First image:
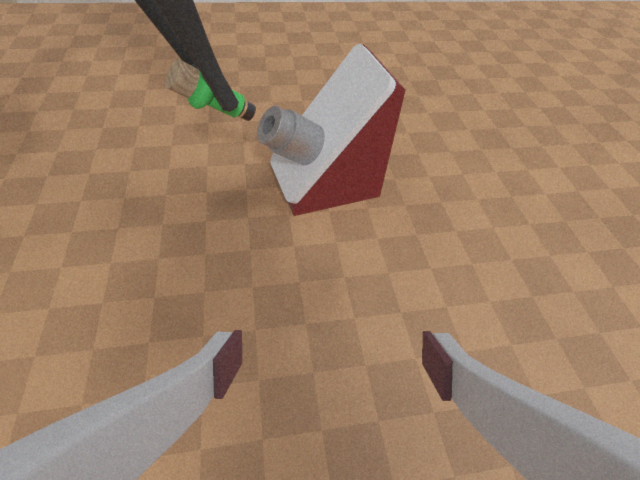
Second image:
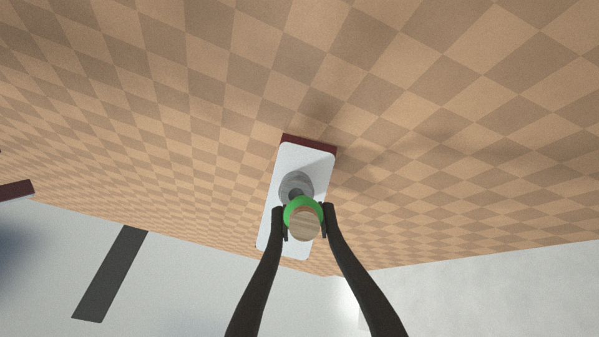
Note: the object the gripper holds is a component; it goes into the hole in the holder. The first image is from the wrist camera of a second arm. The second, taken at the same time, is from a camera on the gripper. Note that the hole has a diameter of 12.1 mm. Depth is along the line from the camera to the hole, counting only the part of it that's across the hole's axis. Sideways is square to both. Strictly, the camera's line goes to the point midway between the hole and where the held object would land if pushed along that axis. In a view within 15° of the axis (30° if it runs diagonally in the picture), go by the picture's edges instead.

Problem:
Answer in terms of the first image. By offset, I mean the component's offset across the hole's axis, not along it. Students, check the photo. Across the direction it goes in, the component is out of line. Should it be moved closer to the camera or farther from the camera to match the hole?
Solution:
Closer
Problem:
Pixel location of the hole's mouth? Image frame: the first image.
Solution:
(268, 124)
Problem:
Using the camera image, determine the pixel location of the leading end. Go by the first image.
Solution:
(250, 112)
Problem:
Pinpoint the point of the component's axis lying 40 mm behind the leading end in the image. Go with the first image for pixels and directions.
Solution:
(187, 81)
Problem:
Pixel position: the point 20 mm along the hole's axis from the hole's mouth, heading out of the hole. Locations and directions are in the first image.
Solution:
(240, 110)
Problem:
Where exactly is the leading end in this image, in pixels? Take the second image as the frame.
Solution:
(301, 201)
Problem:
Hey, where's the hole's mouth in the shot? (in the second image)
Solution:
(296, 195)
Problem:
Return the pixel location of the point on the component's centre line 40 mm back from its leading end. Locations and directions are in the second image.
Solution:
(303, 221)
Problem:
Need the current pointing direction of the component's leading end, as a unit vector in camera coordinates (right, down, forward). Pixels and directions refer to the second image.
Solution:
[-0.02, -0.13, 0.99]
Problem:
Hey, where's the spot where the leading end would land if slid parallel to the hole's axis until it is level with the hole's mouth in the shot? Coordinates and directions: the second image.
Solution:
(301, 197)
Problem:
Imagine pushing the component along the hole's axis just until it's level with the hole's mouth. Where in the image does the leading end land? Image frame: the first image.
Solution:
(267, 120)
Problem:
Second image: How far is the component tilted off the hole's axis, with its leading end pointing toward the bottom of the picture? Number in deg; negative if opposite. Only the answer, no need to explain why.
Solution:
0
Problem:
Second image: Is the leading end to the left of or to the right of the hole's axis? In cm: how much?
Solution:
Right, 0.37 cm
